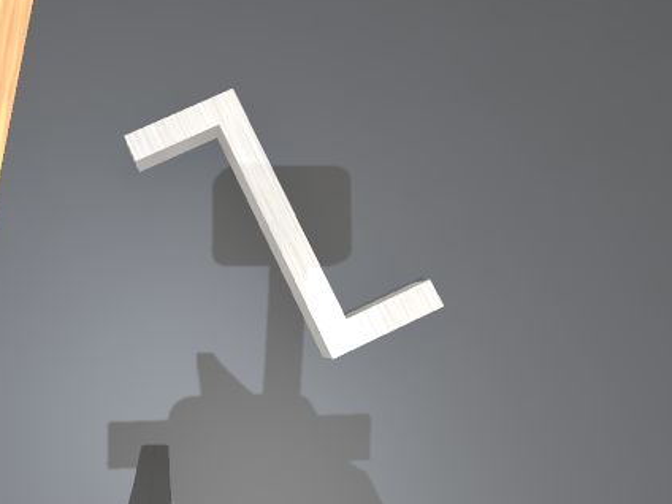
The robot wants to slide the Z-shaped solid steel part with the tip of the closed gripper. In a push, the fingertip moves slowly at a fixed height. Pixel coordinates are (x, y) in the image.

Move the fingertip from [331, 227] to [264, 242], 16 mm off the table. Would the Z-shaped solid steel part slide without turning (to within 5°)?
No
